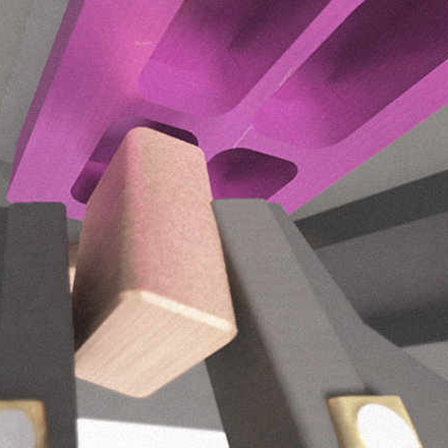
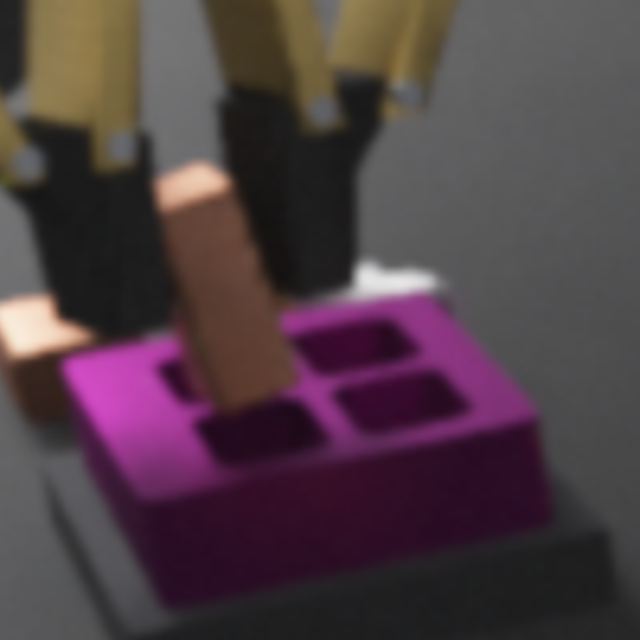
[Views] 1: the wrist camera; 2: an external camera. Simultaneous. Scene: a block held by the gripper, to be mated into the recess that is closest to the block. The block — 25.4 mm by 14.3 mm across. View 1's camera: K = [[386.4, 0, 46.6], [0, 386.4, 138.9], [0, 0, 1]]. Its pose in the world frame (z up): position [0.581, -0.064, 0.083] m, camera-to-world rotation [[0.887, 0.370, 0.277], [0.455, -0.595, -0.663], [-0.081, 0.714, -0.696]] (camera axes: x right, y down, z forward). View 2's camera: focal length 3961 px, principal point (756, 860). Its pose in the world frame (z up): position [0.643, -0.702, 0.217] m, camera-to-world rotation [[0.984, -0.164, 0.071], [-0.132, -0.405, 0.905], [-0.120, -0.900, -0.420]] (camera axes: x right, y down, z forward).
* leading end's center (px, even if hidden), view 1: (139, 182)
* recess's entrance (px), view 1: (128, 171)
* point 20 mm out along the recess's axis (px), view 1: (136, 259)
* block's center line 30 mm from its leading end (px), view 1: (136, 337)
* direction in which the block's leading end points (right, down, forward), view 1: [0.20, -0.60, 0.77]
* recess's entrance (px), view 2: (260, 430)
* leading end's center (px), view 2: (248, 387)
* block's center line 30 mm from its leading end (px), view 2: (180, 203)
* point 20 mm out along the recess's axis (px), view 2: (237, 306)
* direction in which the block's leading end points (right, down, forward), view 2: [0.29, 0.88, 0.36]
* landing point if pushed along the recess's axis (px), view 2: (254, 423)
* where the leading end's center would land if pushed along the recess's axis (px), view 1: (137, 159)

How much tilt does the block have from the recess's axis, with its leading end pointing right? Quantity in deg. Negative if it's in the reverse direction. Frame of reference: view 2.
10

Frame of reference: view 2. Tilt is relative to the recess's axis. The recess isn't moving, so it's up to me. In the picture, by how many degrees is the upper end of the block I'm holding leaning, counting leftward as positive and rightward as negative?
10°

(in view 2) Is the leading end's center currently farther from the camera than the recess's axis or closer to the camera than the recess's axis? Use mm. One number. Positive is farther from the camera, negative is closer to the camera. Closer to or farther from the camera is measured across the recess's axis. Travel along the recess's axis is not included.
4

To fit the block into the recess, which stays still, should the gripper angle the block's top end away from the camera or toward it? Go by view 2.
Angle the top end 4 degrees toward the camera.

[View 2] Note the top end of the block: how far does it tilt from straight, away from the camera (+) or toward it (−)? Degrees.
4°

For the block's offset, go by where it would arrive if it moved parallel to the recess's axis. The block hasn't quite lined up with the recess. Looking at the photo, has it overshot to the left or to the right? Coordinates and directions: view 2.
It has overshot to the left.

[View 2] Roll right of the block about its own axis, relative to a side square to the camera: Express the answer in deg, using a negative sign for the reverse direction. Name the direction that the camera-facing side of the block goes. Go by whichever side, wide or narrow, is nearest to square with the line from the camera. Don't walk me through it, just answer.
6

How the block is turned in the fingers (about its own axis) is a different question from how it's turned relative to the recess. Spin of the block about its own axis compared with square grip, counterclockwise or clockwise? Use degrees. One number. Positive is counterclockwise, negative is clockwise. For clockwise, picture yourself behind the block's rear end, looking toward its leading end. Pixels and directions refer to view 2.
-18

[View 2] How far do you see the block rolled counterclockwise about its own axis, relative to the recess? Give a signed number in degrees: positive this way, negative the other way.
1
